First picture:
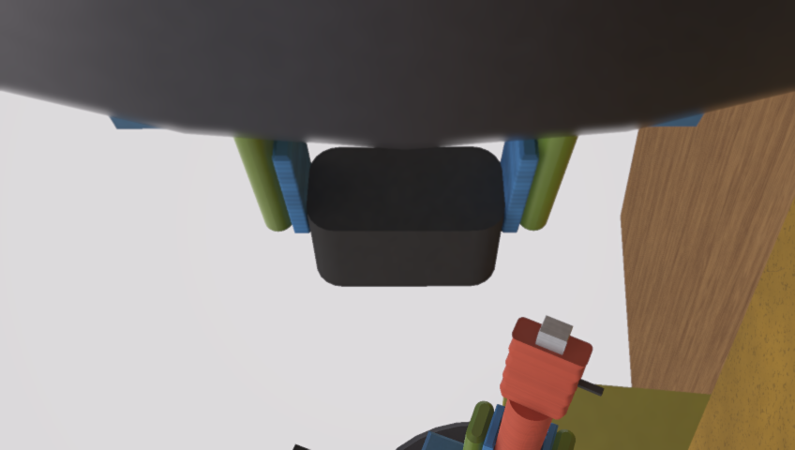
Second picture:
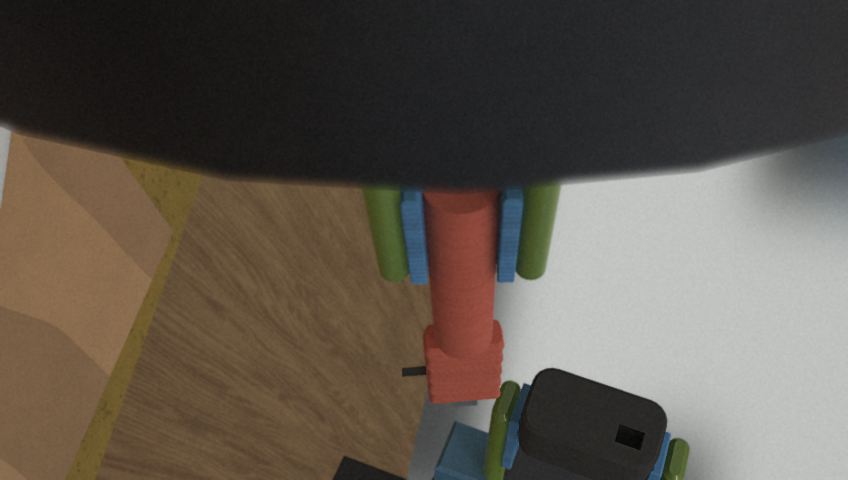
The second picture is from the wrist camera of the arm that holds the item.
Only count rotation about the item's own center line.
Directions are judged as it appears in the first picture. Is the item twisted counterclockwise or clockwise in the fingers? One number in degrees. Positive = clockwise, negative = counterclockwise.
4
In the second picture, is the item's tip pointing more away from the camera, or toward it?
Away
